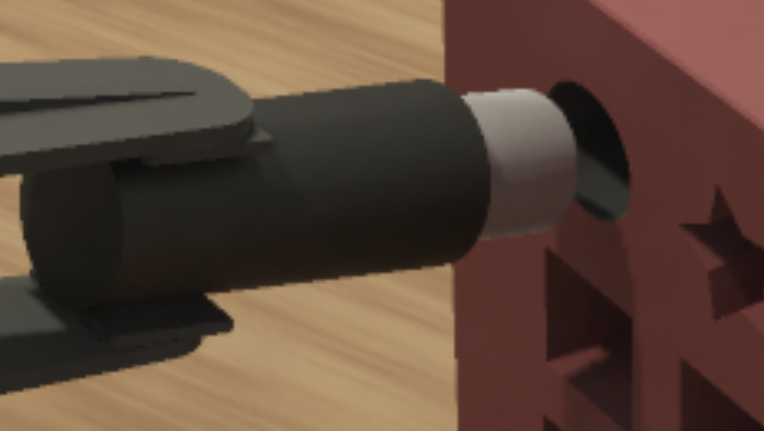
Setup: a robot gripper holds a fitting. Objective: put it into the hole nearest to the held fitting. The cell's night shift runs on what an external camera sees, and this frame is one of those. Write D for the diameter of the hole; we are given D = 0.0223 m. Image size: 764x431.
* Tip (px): (532, 160)
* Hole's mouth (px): (587, 151)
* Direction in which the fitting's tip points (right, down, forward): [0.79, -0.14, 0.60]
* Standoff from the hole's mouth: 1.00 cm
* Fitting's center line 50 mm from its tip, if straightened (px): (249, 276)
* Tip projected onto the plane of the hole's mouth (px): (586, 138)
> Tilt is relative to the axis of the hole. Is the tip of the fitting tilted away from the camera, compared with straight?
Yes
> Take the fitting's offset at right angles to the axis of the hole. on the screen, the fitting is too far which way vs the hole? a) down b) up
b
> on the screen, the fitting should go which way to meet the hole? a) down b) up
a
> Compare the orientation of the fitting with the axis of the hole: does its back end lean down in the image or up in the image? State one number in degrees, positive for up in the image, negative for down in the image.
12
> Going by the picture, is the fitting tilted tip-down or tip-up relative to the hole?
tip-down
